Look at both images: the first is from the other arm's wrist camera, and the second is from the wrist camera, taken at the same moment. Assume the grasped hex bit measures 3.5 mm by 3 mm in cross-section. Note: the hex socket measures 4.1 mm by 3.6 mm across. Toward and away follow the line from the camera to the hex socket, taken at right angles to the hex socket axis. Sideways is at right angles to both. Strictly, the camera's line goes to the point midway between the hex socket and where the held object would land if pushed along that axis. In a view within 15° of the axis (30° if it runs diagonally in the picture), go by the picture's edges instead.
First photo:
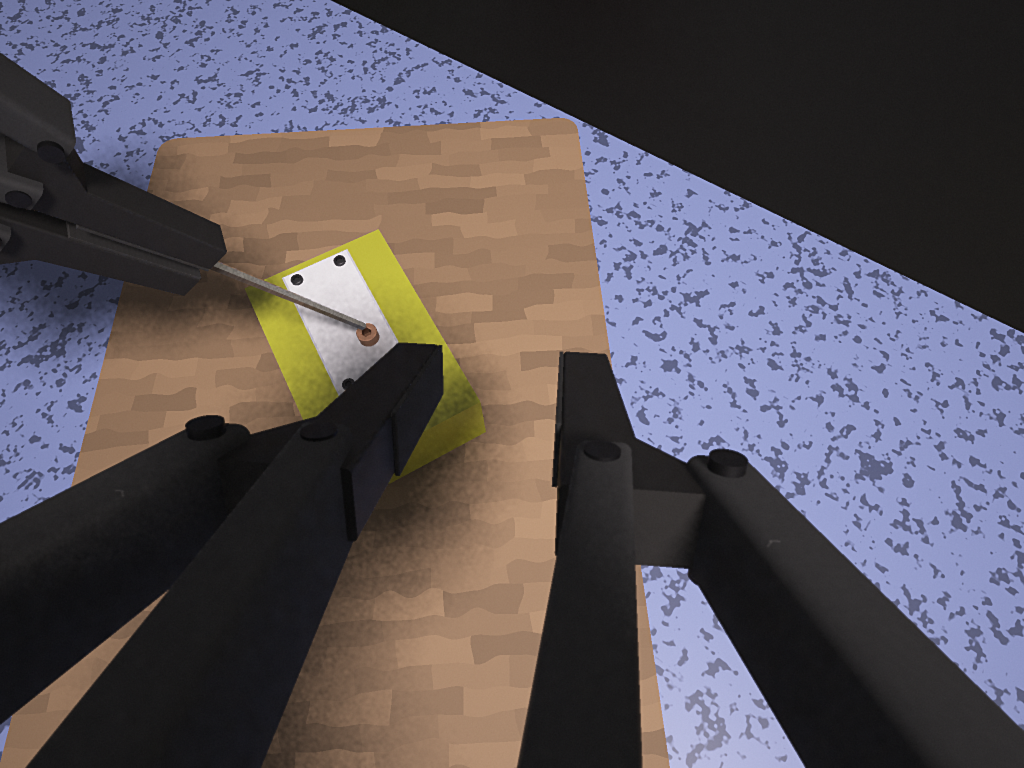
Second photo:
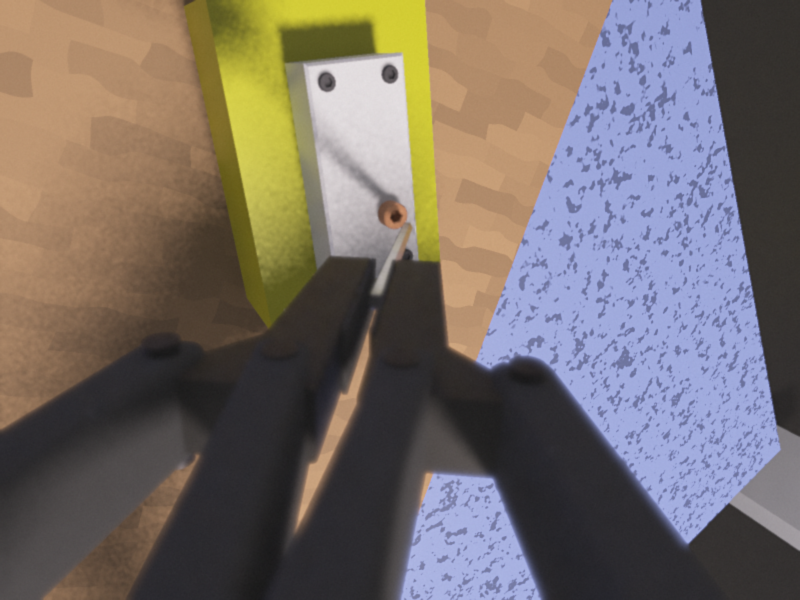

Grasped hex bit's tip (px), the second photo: (407, 227)
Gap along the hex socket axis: 6.9 mm
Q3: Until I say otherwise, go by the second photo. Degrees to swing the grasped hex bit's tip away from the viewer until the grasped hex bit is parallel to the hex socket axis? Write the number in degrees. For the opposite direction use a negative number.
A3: -31
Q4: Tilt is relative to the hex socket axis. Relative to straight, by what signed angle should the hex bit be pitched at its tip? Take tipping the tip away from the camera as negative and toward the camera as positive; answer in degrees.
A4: +31°
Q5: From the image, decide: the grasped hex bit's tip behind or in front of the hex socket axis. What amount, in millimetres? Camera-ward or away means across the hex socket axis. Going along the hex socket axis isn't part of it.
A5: 1.0 mm behind
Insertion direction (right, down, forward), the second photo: [-0.46, -0.34, 0.82]
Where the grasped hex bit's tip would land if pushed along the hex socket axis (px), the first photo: (368, 334)
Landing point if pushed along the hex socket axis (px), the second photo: (397, 221)
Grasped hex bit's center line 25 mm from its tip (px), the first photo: (311, 304)
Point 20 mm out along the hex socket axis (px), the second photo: (427, 232)
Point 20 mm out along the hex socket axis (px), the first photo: (352, 305)
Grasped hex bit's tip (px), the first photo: (363, 326)
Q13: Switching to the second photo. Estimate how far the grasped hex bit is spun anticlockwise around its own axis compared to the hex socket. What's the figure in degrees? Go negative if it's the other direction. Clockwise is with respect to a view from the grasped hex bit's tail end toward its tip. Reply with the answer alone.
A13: -9
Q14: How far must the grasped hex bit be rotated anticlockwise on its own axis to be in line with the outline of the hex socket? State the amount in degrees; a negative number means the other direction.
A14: 9
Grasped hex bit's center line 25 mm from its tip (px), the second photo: (400, 243)
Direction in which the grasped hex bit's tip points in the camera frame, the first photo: [0.53, 0.22, 0.82]
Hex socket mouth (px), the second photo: (396, 216)
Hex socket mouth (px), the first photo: (366, 331)
